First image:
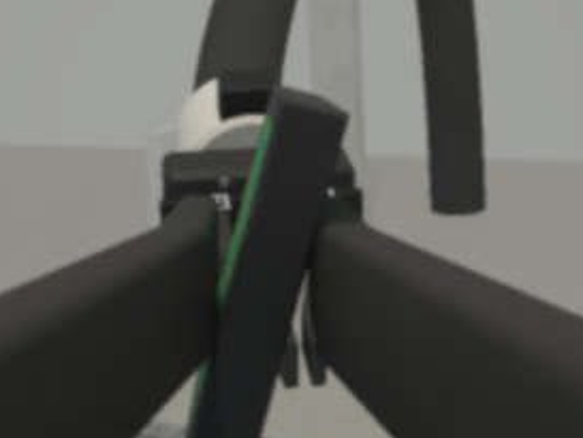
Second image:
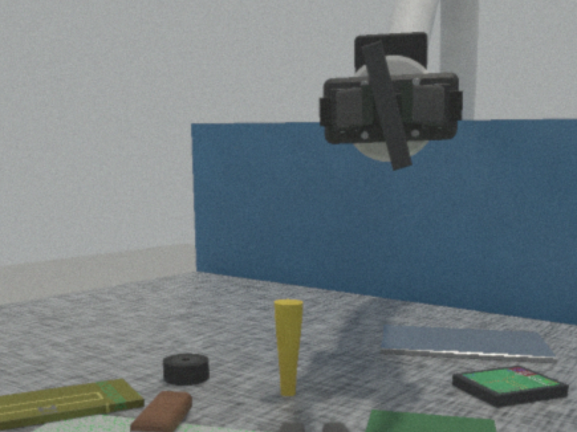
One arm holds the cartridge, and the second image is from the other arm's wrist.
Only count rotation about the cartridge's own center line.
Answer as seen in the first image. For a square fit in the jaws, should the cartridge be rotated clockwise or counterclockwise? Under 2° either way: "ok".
counterclockwise
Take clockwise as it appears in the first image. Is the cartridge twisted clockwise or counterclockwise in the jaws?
clockwise
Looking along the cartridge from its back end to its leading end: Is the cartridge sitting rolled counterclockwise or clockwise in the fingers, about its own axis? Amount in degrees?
clockwise, 15°
